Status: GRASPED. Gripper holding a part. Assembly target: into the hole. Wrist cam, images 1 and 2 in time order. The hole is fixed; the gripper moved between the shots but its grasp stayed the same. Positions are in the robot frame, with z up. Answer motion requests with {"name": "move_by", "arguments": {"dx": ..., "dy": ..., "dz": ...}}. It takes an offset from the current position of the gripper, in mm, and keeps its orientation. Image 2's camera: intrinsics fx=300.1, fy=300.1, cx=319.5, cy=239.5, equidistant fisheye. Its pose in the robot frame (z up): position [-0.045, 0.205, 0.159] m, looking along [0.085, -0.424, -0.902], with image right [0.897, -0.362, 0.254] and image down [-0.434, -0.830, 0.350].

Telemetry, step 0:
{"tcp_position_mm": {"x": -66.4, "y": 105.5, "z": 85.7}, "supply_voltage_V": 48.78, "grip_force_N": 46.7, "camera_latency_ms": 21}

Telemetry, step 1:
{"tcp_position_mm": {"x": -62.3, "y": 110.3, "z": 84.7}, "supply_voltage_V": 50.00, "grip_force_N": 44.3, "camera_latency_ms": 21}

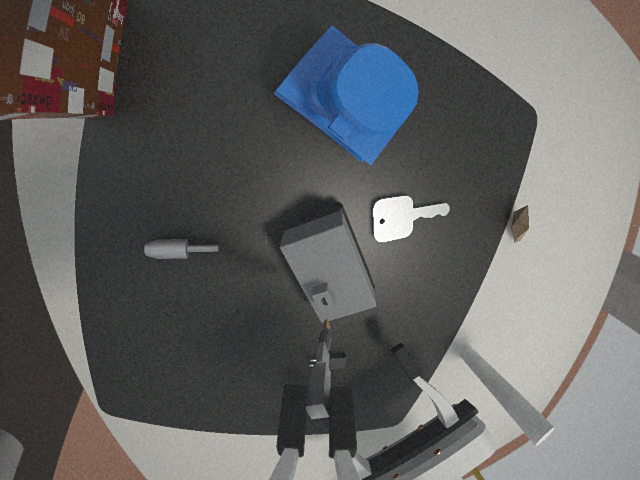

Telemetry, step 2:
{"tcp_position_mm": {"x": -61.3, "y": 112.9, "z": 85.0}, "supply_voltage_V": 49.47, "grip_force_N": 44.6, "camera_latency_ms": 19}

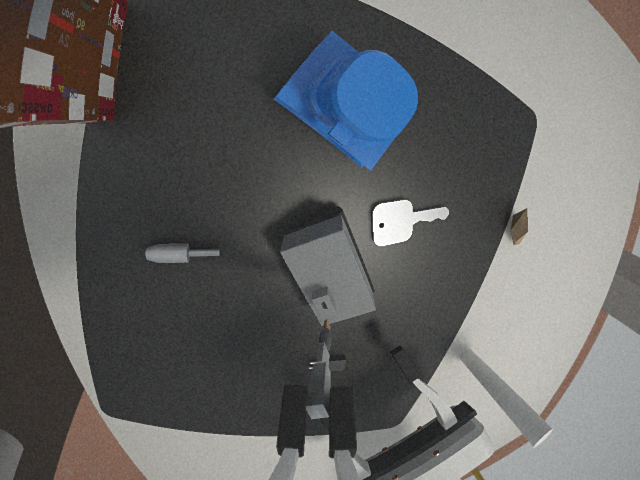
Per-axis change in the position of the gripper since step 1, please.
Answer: {"x": 1.0, "y": 2.6, "z": 0.3}

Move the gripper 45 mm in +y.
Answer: {"name": "move_by", "arguments": {"dx": 0.0, "dy": 45.0, "dz": 0.0}}
